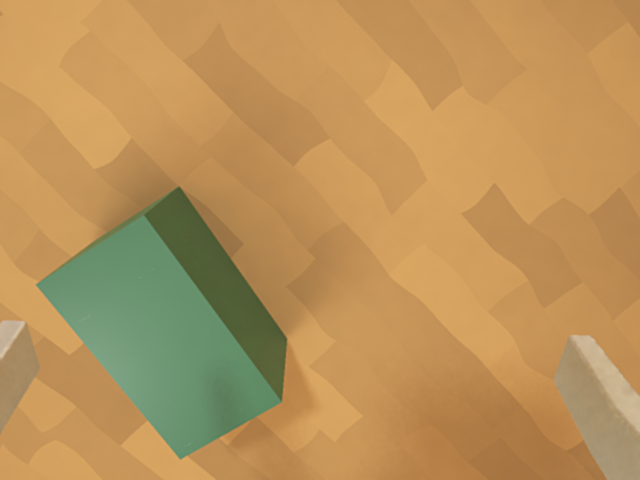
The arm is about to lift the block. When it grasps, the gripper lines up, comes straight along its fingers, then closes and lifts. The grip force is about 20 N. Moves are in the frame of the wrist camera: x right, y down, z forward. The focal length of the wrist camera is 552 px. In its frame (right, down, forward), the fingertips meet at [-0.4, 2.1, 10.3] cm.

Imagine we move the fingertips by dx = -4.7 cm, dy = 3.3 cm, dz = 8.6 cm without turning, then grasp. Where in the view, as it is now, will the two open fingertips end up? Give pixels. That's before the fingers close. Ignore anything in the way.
[27, 393] and [316, 399]

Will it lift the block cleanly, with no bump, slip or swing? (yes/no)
no
